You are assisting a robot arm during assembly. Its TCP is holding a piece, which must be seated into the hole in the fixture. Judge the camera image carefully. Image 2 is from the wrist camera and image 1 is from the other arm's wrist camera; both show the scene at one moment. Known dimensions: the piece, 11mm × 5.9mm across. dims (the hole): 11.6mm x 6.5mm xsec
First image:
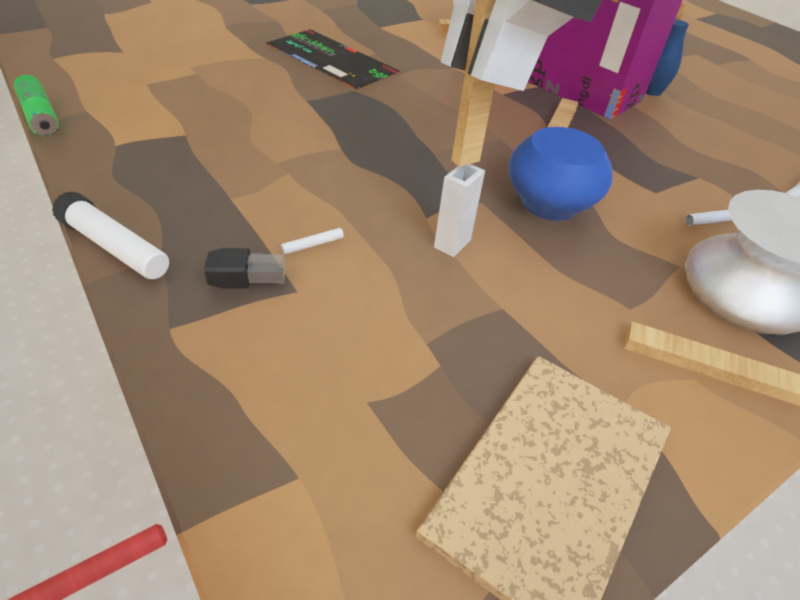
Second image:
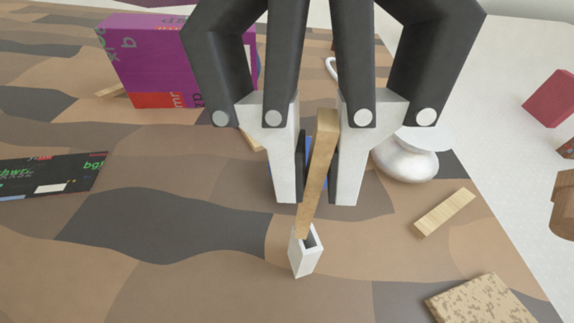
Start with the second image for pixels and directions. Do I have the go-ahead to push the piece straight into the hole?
No. Turn the piece 24° counterclockwise, as seen from its back end. Shift the piece 4.4 mm right and 1.6 mm closer to the camera. Then slide it straight in.
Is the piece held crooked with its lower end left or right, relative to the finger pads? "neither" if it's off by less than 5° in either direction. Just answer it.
left
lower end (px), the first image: [465, 160]
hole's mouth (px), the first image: [465, 173]
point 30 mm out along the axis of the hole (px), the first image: [476, 108]
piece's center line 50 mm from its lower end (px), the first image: [486, 43]
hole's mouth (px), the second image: [307, 236]
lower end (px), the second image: [300, 228]
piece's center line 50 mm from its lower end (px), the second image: [317, 163]
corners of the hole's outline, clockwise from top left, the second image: [297, 228], [309, 225], [317, 245], [305, 249]
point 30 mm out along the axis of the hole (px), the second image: [317, 206]
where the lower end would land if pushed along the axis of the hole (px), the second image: [300, 231]
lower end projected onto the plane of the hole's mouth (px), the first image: [464, 167]
